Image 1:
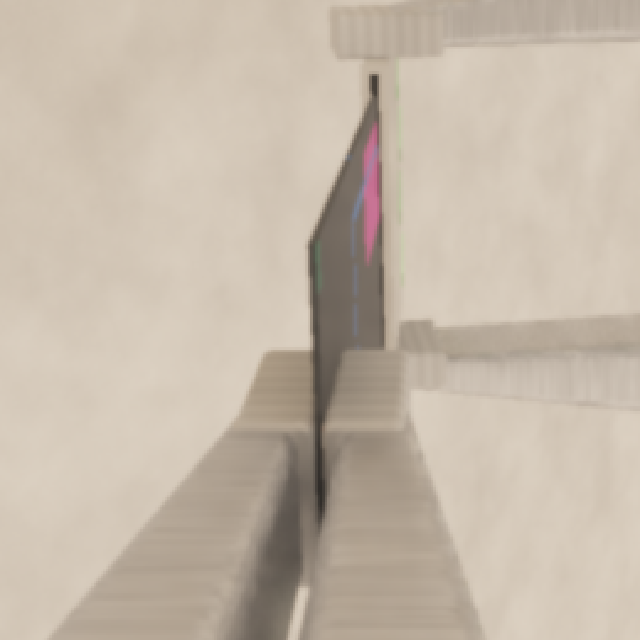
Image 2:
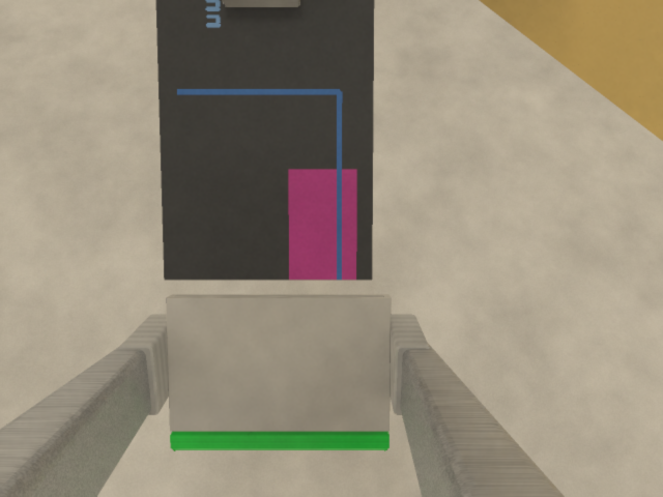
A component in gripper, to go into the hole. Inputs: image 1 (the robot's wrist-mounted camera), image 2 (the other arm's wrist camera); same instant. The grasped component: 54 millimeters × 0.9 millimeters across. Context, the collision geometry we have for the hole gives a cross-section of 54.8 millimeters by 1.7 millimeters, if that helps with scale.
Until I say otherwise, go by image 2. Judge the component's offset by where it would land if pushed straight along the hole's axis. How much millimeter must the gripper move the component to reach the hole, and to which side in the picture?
2.8 mm to the right
